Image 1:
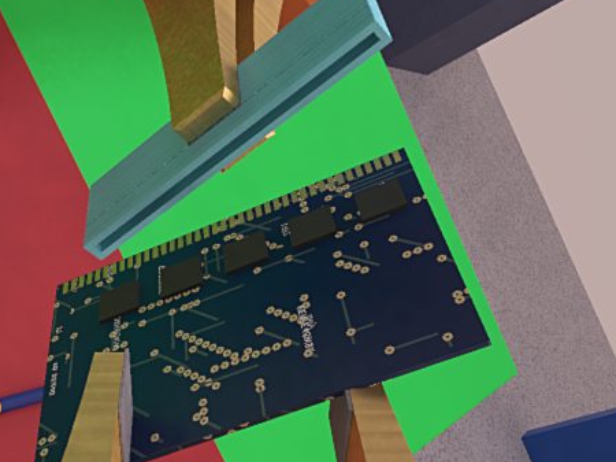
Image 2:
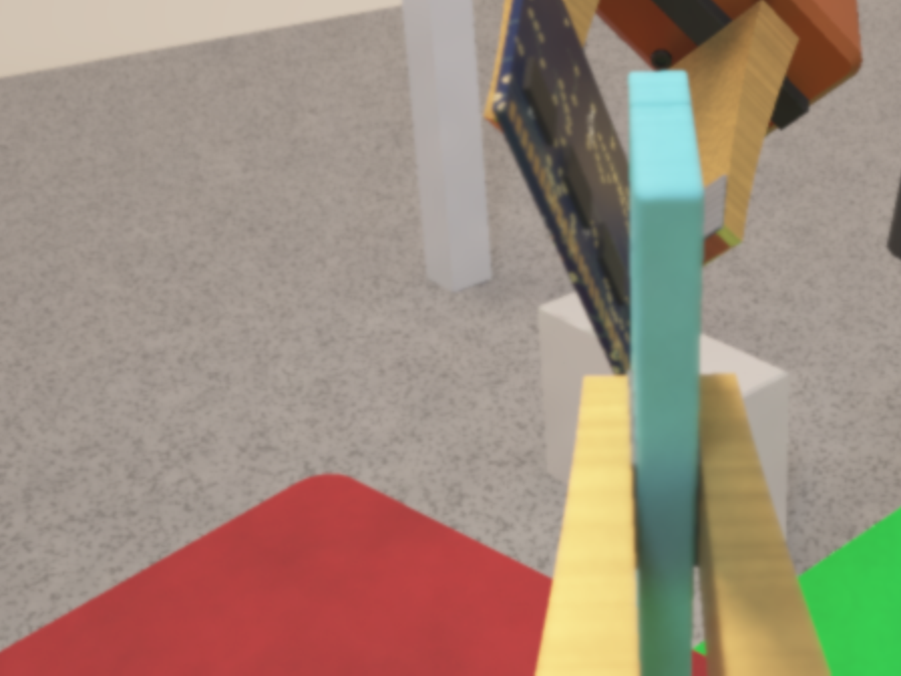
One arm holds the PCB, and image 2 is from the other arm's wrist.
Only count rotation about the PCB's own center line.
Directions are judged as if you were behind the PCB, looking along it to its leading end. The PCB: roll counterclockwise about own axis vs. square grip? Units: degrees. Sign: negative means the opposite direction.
25
